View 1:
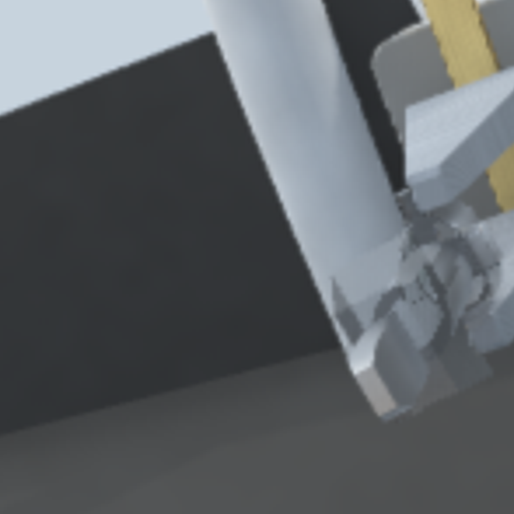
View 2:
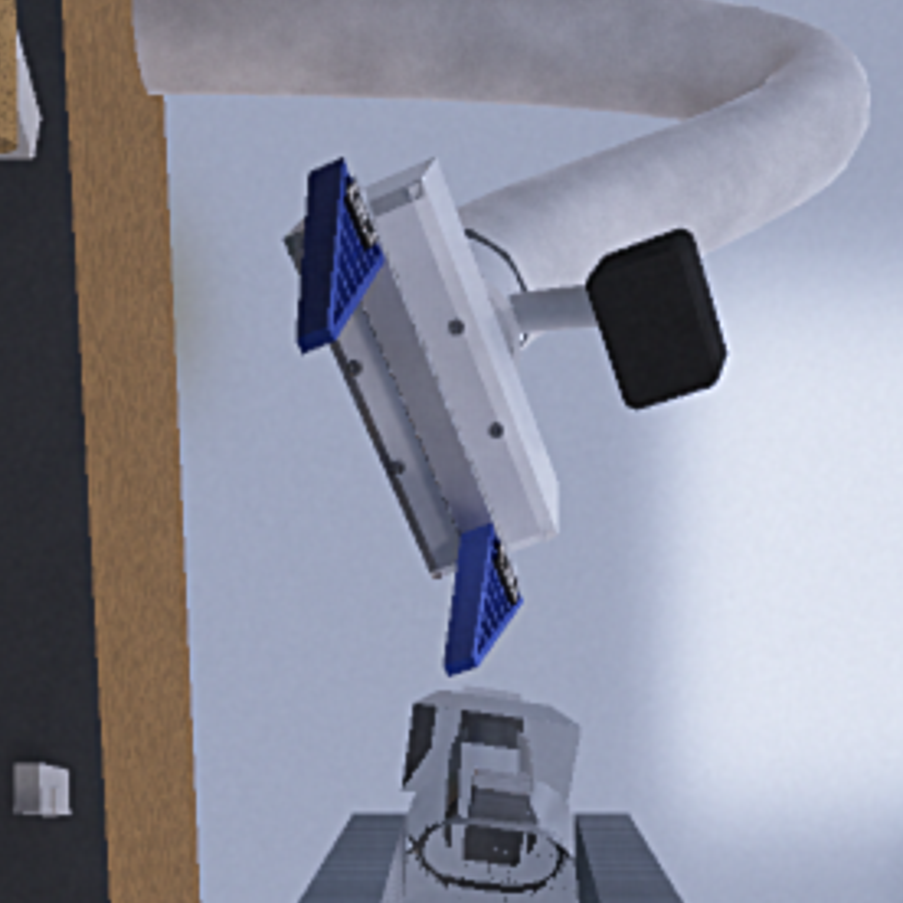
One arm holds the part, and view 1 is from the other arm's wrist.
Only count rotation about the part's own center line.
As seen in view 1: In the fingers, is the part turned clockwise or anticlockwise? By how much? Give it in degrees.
9 deg anticlockwise
